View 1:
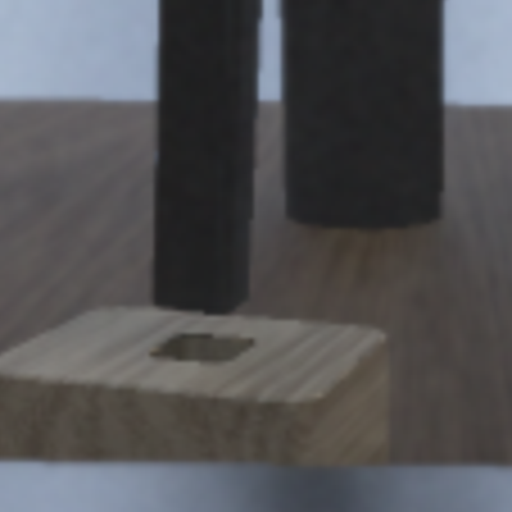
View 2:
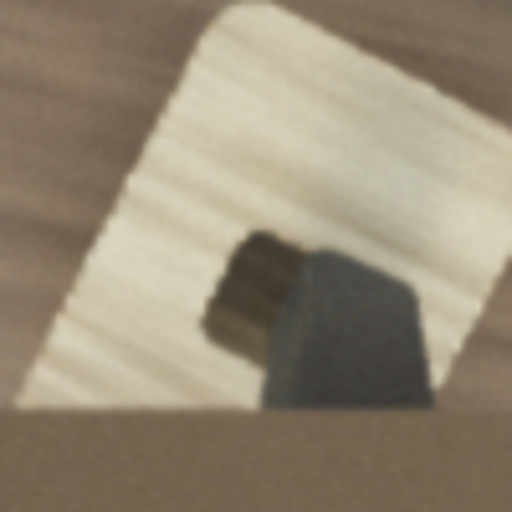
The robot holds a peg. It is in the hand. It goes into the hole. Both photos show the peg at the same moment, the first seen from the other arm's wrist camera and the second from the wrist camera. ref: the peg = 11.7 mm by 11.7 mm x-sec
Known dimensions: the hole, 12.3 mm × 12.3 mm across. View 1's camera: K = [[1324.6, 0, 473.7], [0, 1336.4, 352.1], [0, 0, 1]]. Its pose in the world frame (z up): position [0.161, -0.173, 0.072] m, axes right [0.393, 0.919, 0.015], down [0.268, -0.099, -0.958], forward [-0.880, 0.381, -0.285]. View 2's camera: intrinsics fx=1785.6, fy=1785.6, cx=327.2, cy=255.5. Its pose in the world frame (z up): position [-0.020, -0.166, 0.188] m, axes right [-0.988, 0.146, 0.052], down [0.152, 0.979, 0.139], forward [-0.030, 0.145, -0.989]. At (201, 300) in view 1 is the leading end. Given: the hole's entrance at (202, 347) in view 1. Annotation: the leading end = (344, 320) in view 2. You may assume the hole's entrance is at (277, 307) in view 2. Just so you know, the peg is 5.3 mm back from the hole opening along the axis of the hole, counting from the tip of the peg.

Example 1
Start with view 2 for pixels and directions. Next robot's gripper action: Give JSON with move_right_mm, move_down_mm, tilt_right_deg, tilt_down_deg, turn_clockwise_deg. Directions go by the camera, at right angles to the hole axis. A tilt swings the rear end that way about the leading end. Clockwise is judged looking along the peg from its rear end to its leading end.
{"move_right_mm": -6.2, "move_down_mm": -0.4, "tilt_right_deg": 4, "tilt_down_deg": -4, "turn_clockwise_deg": 3}
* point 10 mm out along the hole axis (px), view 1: (199, 278)
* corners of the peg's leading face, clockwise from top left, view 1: (146, 305), (178, 284), (253, 295), (225, 317)
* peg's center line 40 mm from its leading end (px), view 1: (210, 16)
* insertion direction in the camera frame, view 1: [-0.02, 0.96, 0.29]
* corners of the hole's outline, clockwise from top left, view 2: (250, 222), (363, 280), (303, 391), (191, 334)
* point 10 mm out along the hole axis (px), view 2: (279, 326)
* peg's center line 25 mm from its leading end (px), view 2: (343, 396)
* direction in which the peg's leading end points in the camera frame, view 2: [0.01, -0.21, 0.98]
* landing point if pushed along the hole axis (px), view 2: (341, 311)
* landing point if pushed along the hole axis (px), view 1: (202, 335)
